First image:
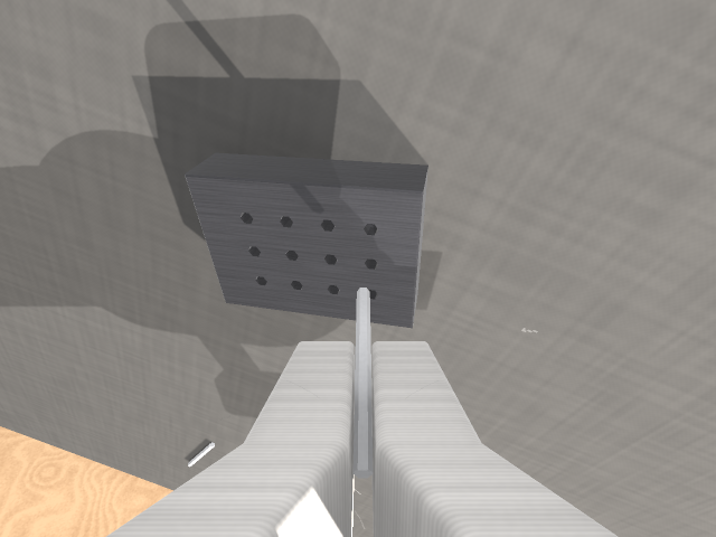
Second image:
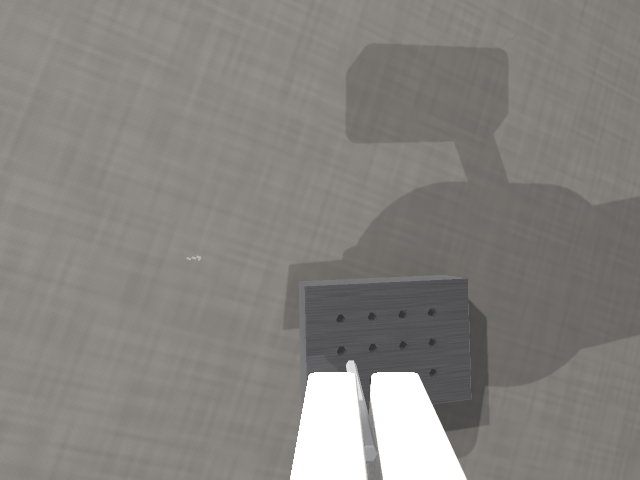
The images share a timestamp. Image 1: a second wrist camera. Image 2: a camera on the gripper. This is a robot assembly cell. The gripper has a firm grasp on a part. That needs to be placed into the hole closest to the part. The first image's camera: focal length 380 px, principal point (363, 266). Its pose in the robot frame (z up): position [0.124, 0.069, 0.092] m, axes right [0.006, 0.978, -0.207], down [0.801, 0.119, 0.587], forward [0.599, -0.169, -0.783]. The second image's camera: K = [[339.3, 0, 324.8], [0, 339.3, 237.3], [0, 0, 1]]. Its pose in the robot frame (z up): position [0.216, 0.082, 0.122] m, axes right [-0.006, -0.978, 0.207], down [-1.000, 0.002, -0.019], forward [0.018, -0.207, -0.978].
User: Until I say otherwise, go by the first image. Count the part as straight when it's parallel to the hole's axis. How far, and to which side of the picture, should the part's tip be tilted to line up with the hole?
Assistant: 11° to the right

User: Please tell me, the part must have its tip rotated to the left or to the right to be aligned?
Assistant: To the right.

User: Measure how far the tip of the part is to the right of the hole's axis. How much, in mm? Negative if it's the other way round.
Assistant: 0

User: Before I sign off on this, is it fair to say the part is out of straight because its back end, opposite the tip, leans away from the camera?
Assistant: No

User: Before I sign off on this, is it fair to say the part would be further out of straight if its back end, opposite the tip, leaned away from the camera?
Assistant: No

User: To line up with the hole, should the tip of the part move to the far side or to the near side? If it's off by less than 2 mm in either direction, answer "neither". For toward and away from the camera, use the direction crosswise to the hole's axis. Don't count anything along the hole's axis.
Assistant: neither

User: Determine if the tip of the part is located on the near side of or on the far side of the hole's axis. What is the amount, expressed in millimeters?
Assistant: 0 mm
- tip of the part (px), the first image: (363, 291)
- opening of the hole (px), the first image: (371, 264)
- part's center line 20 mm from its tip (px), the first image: (363, 359)
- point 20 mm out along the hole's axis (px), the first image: (353, 318)
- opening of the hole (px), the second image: (342, 351)
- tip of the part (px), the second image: (351, 364)
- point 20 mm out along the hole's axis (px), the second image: (361, 374)
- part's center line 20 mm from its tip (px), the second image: (357, 396)
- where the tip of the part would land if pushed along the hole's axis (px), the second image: (341, 352)
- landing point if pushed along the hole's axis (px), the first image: (372, 263)

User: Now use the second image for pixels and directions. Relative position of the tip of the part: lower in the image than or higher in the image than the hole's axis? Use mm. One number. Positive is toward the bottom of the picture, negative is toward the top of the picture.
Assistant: 0
